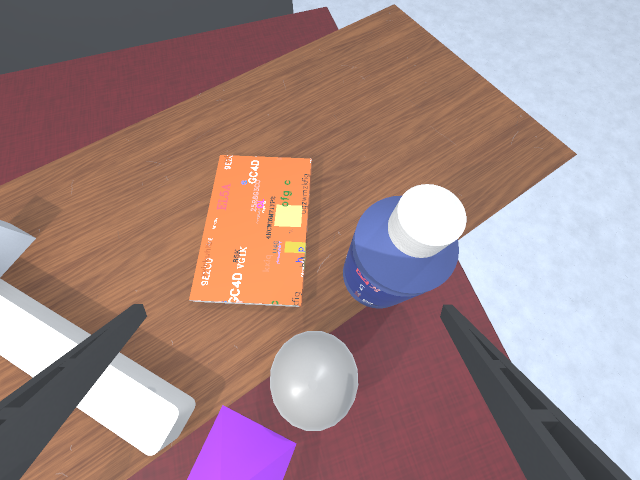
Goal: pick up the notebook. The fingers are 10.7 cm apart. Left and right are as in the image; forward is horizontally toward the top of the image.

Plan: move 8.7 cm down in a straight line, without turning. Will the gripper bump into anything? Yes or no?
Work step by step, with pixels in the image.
Path of the gripper's tip: (293, 310) to (305, 321)
Height above the table: 11.3 cm to 2.6 cm
Nothing is in the way.
Answer: No
